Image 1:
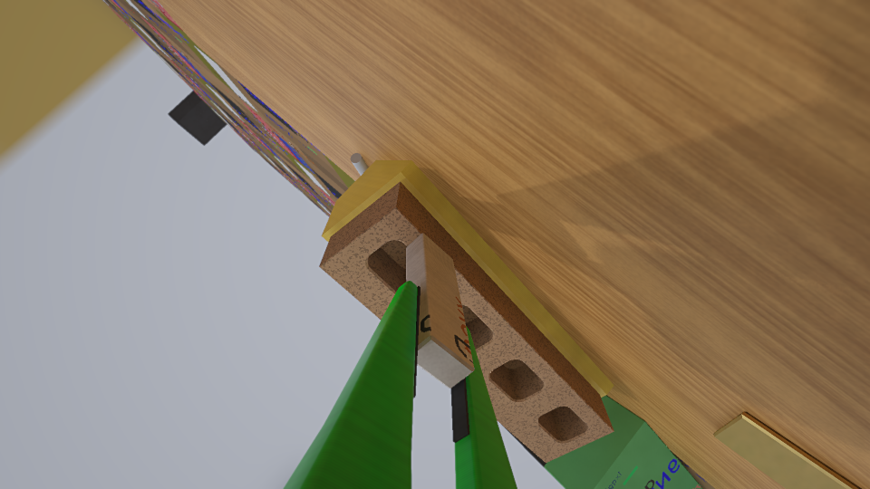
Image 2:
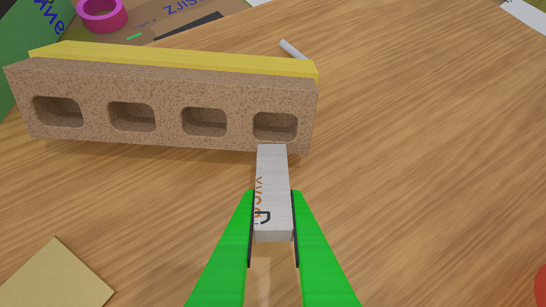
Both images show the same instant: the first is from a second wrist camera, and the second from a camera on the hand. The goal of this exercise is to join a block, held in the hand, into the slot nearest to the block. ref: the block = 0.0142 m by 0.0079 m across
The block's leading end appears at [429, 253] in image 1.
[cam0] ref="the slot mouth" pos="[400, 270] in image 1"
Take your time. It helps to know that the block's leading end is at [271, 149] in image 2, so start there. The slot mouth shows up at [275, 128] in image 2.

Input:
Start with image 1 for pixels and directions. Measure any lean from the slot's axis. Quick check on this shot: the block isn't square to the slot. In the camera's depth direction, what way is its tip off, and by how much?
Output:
Away from the camera, 5°

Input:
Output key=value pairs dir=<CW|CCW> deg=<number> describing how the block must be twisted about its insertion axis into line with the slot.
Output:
dir=CW deg=4

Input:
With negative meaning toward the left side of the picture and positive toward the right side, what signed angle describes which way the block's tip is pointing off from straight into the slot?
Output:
-3°

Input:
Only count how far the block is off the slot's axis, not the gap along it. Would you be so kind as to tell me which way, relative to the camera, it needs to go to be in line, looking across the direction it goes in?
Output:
Away from the camera

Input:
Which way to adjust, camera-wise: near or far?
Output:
Far.
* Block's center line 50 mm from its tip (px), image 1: [440, 357]
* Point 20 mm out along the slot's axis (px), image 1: [396, 308]
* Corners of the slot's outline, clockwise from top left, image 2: [253, 112], [298, 115], [295, 143], [252, 140]
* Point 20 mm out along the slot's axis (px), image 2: [275, 149]
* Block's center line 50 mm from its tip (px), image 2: [273, 231]
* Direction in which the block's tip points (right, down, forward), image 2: [-0.02, -0.60, 0.80]
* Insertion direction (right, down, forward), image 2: [0.00, -0.52, 0.85]
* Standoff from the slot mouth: 1 mm
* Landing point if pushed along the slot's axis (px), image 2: [271, 149]
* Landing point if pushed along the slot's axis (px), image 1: [429, 252]
